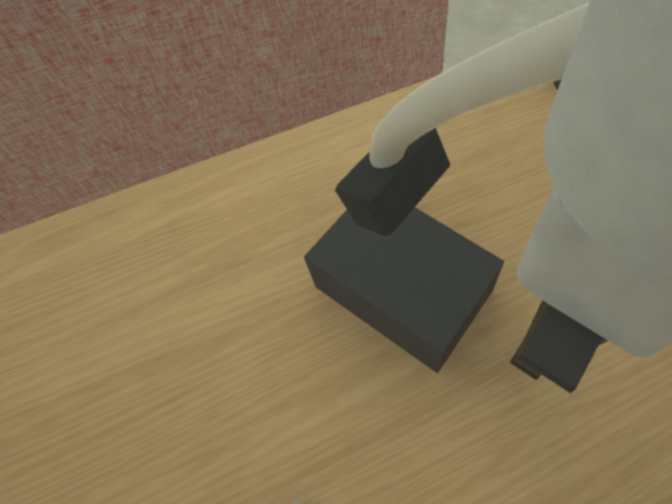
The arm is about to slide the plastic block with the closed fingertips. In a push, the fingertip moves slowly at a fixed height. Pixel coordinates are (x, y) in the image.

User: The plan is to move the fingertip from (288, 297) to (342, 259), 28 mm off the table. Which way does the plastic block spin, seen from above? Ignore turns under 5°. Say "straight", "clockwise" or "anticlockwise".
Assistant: clockwise
